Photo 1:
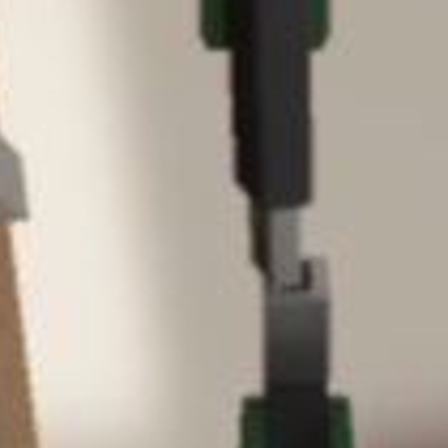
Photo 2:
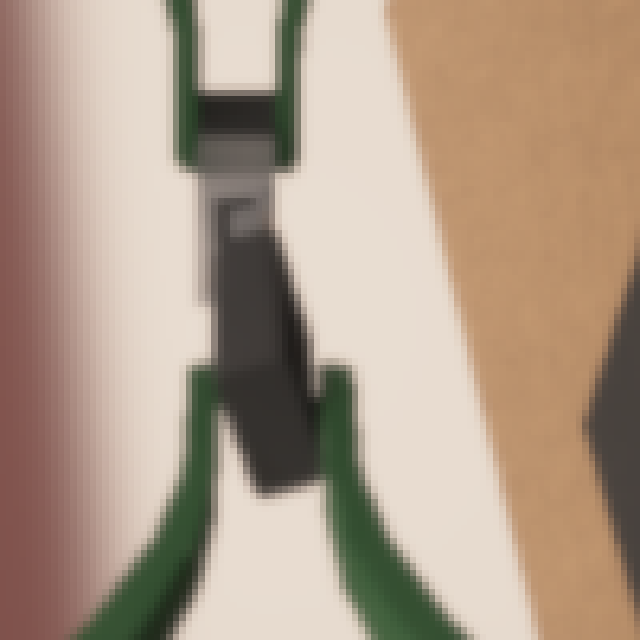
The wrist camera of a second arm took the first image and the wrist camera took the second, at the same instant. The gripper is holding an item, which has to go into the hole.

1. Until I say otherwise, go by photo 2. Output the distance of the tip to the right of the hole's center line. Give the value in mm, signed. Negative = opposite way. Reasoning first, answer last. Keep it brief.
Tip at (260, 248), hole at (234, 244)
Gap along the axis ≈ 0.2 mm
Pushed straight in, it lands at (260, 248)
Its miss has a component of 25.6 px to the right
Scale that way ≈ 8.26 px/mm
Offset = 25.6 / 8.26 = 3.1 mm
So: +3.1
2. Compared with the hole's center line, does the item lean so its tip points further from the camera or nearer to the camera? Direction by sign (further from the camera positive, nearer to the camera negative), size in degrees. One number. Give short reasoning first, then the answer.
Tip at (260, 248)
30 mm back along its center line: (267, 370)
If it were straight, that would be at (260, 370)
The difference has a component of 0.1 px nearer to the camera
At about 8.4 px/mm, that's 0.1 / 8.4 = 0.0 mm
Its tail end leans asin(0.0 / 30) = 0° that way
So: 0
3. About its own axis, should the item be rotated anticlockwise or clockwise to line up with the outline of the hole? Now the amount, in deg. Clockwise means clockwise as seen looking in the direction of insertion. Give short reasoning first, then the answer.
Across its tip, its midline runs from (242, 253) to (278, 244)
Matched to the hole, that would run from (241, 249) to (278, 248)
So it's rolled about 17° anticlockwise
So: Clockwise, 17°
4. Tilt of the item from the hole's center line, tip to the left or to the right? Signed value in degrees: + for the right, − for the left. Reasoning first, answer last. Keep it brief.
Tip at (260, 248)
30 mm back along its center line: (267, 370)
If it were straight, that would be at (260, 370)
The difference has a component of 7.0 px to the right
At about 9.63 px/mm, that's 7.0 / 9.63 = 0.7 mm
Its tail end leans asin(0.7 / 30) = 1° that way, so its tip points to the left
So: -1
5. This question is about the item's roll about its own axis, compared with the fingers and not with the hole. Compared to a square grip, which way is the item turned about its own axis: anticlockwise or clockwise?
Anticlockwise
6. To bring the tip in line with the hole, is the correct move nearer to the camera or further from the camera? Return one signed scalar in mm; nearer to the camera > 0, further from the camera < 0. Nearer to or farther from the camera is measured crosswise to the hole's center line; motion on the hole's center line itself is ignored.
+0.5
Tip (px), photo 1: (274, 273)
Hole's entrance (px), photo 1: (296, 276)
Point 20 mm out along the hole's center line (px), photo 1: (296, 140)
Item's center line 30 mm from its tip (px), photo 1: (268, 63)
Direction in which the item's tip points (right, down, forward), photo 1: [0.02, 0.89, 0.45]
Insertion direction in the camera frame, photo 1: [0.00, 0.89, 0.45]
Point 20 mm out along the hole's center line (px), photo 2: (231, 320)
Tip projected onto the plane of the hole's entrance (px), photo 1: (274, 274)
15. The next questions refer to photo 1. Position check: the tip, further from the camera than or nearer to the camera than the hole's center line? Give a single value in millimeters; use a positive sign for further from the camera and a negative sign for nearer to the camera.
+0.5
